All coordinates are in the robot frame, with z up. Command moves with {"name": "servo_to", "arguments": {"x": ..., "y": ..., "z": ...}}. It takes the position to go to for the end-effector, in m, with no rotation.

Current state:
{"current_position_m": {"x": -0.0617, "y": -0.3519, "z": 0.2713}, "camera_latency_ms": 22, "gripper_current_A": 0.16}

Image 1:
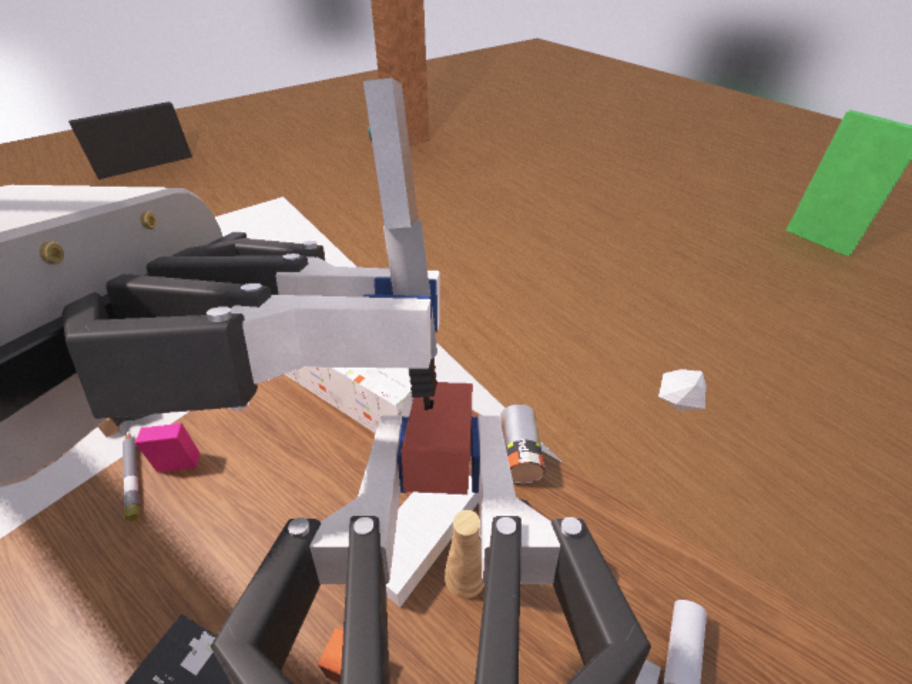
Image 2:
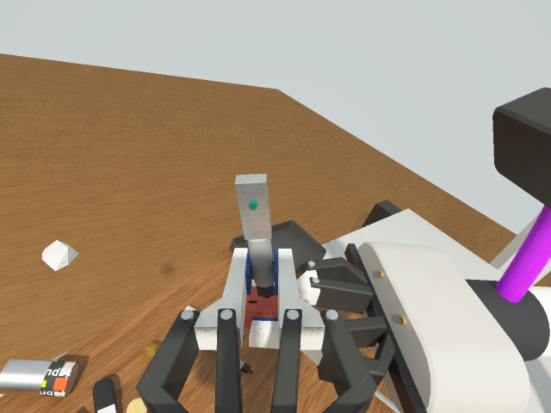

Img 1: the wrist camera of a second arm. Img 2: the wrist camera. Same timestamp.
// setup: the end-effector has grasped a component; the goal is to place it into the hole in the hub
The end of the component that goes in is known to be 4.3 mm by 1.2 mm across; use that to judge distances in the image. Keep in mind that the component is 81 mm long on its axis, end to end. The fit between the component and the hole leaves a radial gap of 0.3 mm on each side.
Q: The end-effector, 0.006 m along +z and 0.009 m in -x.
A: {"name": "servo_to", "arguments": {"x": -0.0707, "y": -0.3519, "z": 0.2773}}
